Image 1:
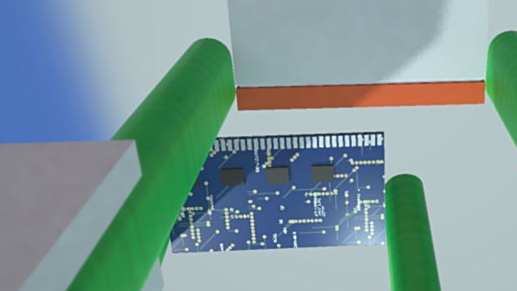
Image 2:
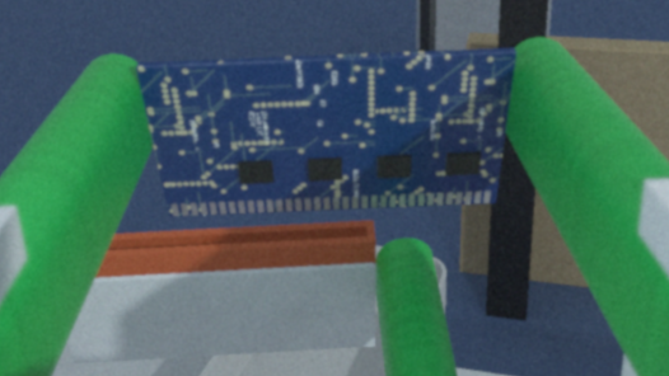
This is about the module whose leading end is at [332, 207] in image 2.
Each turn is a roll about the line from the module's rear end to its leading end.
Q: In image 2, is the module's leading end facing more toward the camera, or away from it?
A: away
